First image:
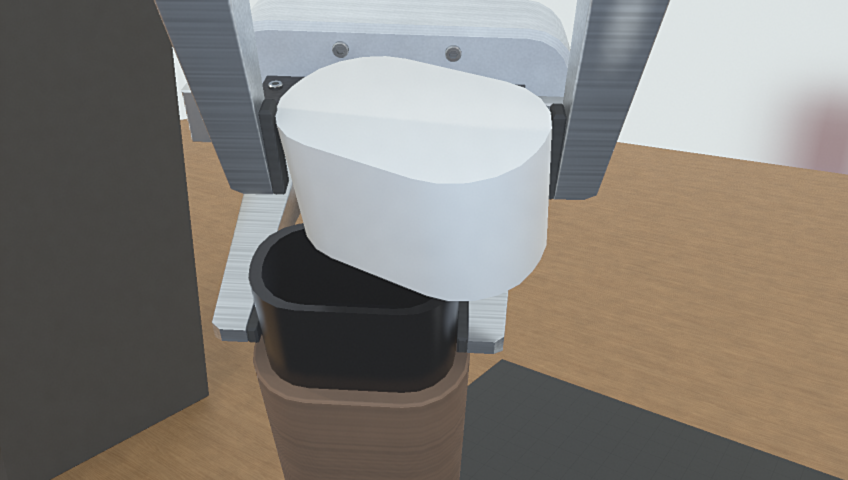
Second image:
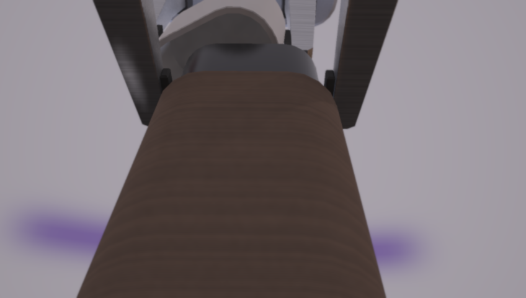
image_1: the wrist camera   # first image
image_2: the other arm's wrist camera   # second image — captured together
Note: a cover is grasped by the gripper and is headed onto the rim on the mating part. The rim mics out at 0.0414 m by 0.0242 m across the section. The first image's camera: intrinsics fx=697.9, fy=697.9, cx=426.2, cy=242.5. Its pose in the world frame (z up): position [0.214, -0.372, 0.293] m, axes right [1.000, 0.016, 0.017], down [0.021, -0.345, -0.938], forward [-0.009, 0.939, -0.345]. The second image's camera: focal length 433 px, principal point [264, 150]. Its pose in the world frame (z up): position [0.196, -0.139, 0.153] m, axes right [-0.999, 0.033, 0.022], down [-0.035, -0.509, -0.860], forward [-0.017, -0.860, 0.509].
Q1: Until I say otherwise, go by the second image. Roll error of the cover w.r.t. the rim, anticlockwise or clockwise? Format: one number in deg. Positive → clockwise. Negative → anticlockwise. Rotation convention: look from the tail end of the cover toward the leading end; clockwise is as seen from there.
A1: 28.5

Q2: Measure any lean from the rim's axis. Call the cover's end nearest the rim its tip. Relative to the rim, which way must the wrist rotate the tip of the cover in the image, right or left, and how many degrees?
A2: Right, 5.1 degrees

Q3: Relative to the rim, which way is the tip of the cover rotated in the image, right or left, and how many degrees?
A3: Left, 5.1 degrees

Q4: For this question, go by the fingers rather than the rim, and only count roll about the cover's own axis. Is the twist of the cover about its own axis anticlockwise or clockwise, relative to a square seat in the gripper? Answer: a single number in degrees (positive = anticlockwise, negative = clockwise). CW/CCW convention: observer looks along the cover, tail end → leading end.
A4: -30.1

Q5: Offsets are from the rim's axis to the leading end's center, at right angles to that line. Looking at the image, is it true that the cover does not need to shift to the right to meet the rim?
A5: No

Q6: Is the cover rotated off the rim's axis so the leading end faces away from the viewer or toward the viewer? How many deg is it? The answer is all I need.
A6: Away, 1.7°
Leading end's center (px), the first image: [421, 226]
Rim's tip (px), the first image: [355, 265]
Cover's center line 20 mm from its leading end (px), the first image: [411, 137]
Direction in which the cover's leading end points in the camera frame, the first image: [0.08, 0.73, 0.68]
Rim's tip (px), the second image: [250, 80]
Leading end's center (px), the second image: [212, 63]
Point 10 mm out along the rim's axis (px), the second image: [251, 66]
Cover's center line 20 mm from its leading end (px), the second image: [222, 40]
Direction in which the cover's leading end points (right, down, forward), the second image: [-0.10, 0.59, -0.80]
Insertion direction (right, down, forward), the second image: [-0.01, 0.58, -0.81]
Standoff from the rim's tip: 10.4 mm
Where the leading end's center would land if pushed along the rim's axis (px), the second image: [208, 77]
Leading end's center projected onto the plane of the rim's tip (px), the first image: [421, 265]
